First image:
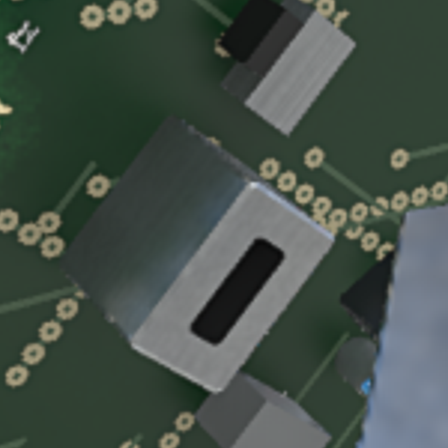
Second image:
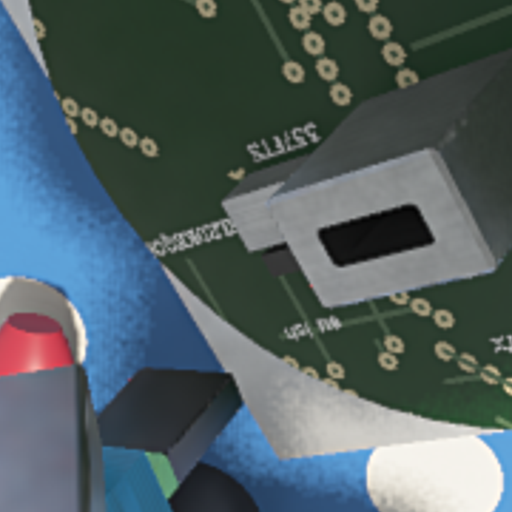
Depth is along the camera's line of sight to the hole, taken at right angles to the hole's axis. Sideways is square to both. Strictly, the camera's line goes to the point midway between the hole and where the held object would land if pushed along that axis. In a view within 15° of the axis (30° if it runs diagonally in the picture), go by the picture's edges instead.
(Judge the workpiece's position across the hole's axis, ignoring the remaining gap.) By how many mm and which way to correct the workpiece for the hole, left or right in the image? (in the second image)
2.7 mm right
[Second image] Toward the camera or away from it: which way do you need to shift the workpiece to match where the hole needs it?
Toward
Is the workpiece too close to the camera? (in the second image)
No.
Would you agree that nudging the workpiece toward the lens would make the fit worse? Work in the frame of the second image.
No
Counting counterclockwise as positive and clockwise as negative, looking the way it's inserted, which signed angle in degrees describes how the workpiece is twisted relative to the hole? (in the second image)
-14°
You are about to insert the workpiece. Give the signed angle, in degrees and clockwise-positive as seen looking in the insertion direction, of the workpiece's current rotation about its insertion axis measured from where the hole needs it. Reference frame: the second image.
+14°
